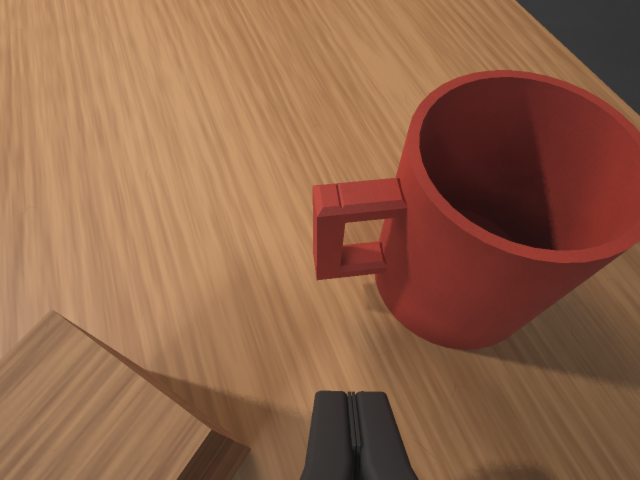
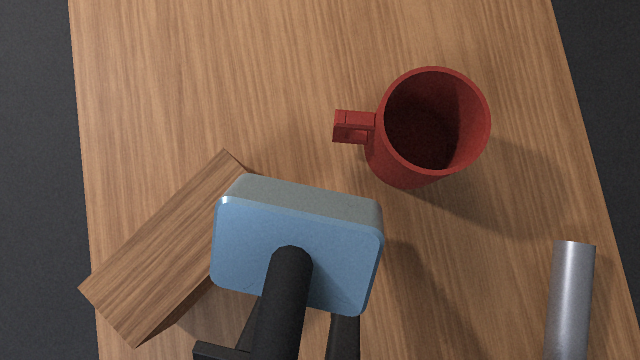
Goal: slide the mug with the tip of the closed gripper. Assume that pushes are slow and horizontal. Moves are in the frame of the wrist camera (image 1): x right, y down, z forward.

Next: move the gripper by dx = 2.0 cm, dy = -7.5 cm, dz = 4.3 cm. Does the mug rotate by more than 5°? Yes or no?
Yes
